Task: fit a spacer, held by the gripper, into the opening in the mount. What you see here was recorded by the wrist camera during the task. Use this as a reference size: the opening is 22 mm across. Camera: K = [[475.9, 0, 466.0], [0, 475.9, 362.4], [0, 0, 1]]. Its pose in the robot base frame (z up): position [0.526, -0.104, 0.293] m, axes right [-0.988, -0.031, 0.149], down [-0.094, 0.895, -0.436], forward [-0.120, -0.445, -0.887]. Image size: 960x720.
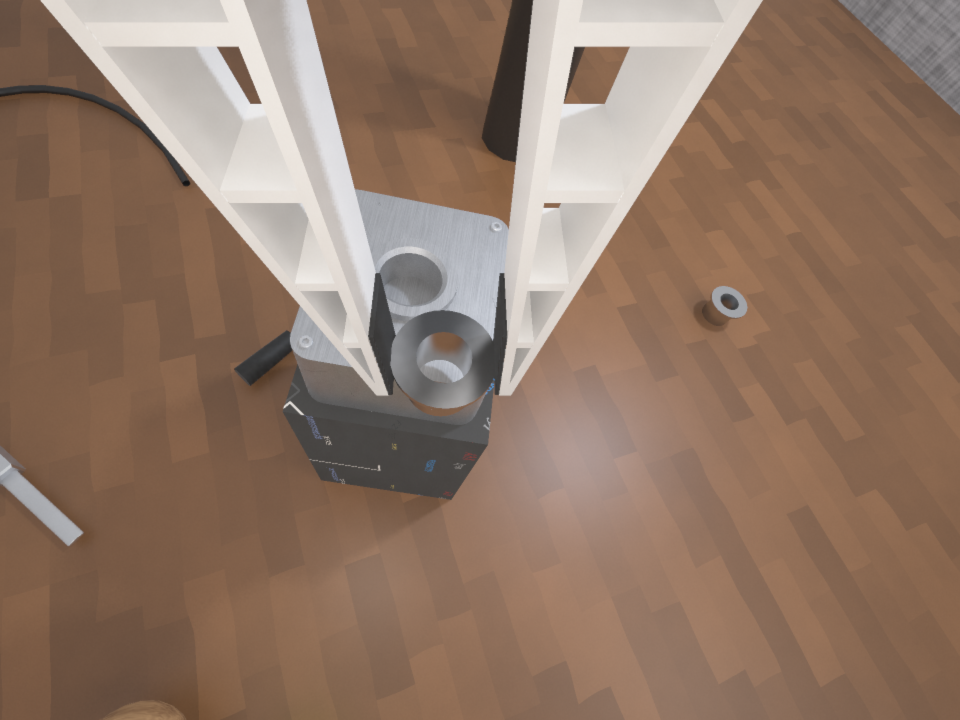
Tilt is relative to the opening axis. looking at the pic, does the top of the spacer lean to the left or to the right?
left

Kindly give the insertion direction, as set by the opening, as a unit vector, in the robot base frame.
[0.00, 0.00, -1.00]

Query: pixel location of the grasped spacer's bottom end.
[440, 382]

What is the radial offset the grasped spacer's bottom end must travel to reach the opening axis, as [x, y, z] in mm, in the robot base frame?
[12.0, -40.1, 0.0]

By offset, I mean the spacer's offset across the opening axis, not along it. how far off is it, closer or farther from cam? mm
closer, 39.4 mm

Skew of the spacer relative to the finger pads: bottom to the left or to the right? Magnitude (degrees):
Left, 6.5°

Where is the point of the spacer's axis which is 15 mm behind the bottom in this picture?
[443, 362]

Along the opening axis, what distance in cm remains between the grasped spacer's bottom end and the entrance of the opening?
0.26 cm

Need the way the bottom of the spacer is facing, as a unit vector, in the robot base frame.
[-0.04, -0.04, -1.00]

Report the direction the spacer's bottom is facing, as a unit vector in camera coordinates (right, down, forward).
[-0.11, 0.40, 0.91]

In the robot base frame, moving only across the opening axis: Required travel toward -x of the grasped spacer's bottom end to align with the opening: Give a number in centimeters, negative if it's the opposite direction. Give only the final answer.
-1.20

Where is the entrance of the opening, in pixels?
[411, 275]

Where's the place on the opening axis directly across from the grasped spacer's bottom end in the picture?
[411, 271]

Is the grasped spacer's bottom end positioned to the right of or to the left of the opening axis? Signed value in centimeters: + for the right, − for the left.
1.40

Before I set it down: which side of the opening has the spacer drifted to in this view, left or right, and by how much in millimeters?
Right, 14.0 millimeters

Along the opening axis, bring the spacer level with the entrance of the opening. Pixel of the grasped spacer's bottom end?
[439, 385]
